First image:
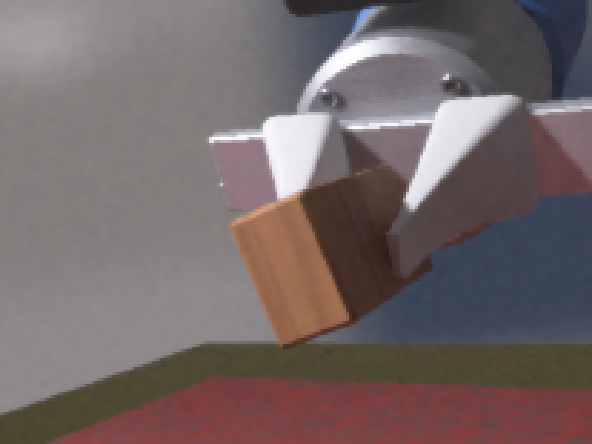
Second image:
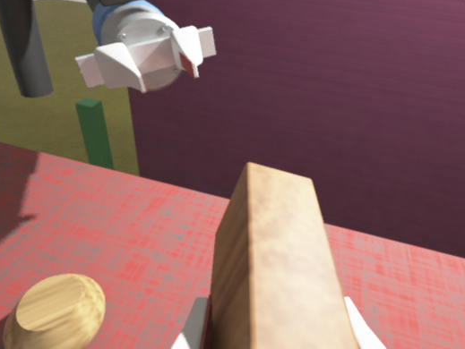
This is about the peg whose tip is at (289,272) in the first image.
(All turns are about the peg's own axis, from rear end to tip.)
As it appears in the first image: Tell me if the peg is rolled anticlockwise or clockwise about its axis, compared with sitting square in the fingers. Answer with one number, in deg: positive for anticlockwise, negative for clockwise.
20
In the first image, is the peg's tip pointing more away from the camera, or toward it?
Toward
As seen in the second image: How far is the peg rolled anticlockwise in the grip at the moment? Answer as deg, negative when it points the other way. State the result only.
-20
